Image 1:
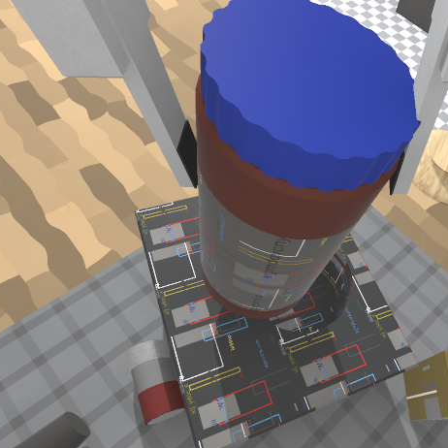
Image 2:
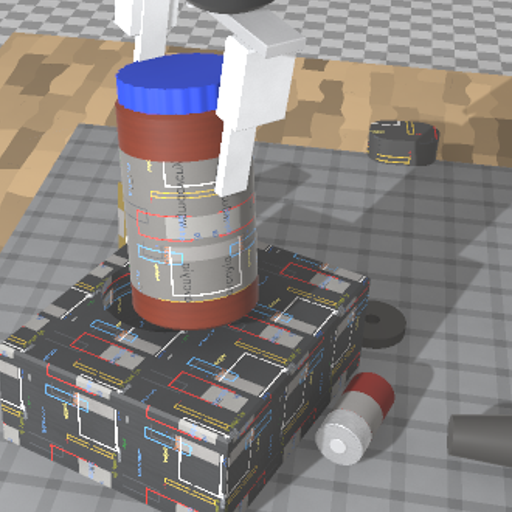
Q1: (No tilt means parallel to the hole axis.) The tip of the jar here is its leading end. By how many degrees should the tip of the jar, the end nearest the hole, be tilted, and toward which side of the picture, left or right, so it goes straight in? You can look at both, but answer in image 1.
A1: 9.1° to the right
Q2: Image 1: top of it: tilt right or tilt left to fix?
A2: left
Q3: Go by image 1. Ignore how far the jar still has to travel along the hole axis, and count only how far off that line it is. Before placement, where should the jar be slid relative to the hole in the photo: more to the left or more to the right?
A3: It should be slid more to the right.
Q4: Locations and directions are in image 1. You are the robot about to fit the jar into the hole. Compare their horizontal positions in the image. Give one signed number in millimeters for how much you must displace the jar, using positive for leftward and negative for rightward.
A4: -27.1 mm
